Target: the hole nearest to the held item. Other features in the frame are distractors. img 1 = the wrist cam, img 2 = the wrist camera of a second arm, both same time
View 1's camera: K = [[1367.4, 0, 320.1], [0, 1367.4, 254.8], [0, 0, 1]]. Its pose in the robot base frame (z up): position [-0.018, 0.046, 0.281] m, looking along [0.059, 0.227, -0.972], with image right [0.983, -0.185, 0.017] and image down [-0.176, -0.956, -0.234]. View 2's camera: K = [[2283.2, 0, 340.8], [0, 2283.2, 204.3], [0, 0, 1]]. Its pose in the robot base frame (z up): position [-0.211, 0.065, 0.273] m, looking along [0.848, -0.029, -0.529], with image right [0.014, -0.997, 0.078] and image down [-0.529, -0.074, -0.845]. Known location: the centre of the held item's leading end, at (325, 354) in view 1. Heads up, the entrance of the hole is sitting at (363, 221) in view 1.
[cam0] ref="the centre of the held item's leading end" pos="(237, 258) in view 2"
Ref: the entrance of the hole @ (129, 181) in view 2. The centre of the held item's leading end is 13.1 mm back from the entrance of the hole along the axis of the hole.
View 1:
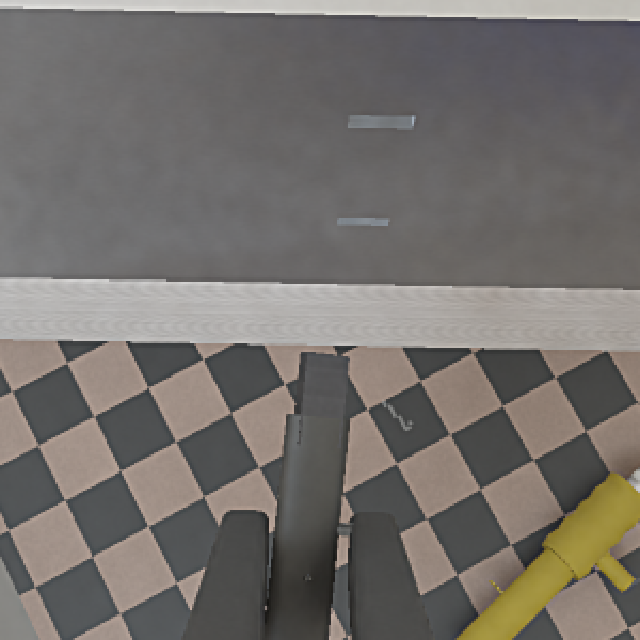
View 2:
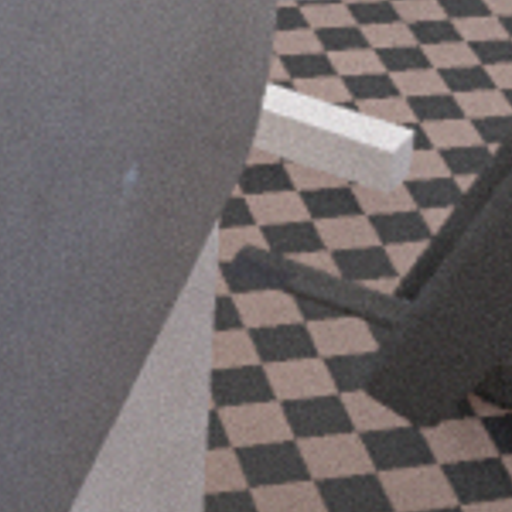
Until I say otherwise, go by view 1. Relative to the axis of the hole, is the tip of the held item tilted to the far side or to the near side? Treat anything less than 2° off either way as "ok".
Near side
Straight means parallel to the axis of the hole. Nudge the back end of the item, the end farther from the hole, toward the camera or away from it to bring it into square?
Toward the camera
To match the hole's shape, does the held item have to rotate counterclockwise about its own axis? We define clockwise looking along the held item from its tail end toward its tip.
Yes
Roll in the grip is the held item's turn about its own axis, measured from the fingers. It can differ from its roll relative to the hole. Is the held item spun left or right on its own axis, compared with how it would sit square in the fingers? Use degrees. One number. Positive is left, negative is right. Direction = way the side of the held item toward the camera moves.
-18.3
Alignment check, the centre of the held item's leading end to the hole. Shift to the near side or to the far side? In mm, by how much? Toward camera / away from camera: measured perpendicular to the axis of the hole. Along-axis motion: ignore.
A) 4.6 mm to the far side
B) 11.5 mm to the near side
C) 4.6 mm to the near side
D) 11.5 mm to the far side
C
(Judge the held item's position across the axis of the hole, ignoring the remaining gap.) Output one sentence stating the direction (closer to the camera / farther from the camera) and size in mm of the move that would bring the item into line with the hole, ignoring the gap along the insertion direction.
Move it 4.6 mm closer to the camera.
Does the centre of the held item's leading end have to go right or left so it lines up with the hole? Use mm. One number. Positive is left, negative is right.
-3.8
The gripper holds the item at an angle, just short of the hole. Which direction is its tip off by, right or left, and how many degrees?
Right, 5.1 degrees
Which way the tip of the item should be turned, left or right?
It should be turned to the left.
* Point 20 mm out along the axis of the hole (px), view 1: (361, 415)
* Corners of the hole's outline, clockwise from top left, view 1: (337, 217), (389, 218), (387, 225), (336, 224)
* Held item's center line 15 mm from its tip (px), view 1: (310, 499)
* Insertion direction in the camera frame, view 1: [0.02, -0.97, 0.23]
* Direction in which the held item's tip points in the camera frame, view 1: [0.10, -0.99, 0.11]
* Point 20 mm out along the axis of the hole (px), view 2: (312, 214)
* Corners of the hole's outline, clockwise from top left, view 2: (137, 157), (136, 181), (121, 205), (122, 181)
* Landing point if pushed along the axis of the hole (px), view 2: (118, 235)
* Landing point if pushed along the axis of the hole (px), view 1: (326, 232)
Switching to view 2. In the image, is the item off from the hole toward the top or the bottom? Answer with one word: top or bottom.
bottom
